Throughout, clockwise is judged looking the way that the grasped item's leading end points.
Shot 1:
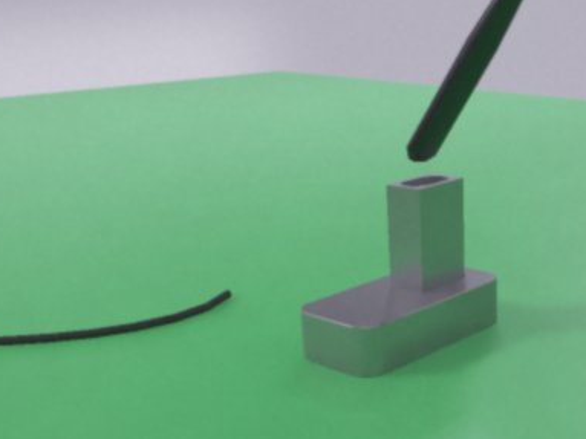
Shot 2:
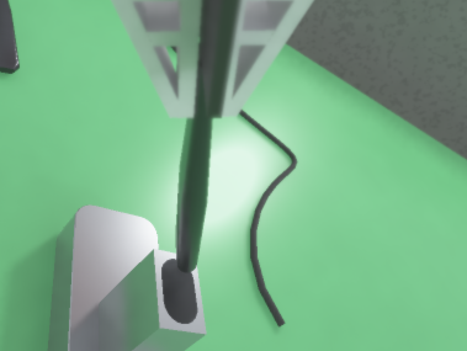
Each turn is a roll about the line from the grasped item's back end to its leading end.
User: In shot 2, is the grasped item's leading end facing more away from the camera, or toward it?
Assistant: away
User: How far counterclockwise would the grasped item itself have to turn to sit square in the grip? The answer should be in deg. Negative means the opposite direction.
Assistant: 0.0
